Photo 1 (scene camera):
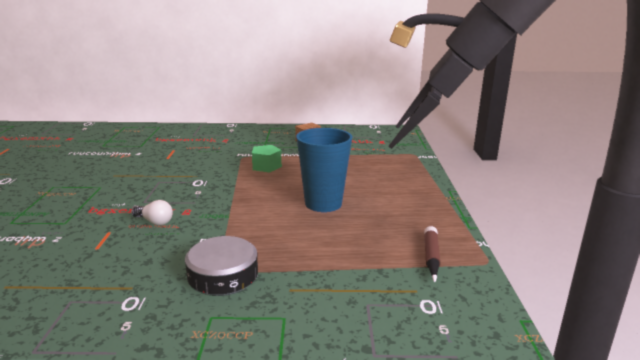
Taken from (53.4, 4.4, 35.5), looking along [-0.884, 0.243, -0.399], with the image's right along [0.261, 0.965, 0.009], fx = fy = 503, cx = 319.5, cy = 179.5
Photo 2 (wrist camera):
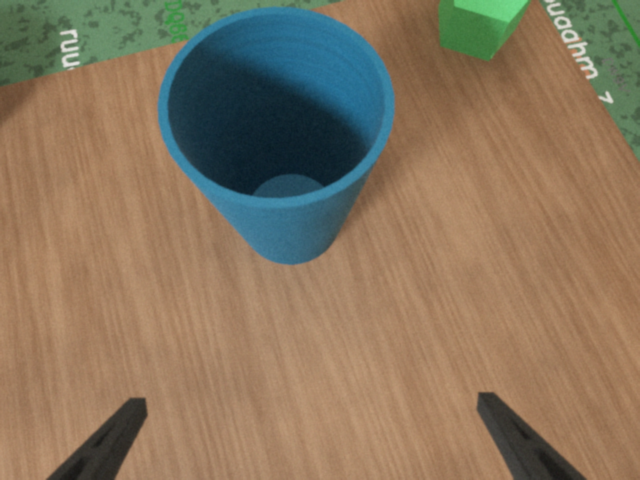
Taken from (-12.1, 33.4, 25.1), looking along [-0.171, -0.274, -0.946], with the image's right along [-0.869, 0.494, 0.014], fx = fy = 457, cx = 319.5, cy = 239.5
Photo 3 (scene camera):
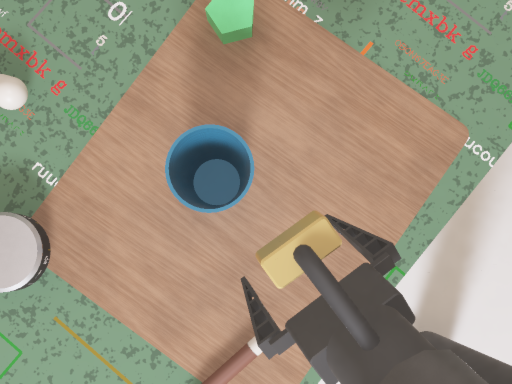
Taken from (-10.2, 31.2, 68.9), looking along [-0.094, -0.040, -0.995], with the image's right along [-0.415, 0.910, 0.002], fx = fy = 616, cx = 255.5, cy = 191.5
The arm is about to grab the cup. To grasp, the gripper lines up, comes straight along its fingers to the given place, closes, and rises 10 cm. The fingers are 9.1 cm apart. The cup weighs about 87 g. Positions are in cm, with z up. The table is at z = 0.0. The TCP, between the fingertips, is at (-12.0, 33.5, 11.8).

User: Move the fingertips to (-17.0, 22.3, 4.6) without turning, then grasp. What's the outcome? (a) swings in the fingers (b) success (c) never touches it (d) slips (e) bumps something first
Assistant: b

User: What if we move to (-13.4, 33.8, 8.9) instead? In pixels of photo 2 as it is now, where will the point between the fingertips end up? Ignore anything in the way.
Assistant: (351, 388)

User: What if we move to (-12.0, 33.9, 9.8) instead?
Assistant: (319, 414)

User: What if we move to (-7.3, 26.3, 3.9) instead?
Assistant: (148, 310)

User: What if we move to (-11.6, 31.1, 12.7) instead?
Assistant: (253, 329)
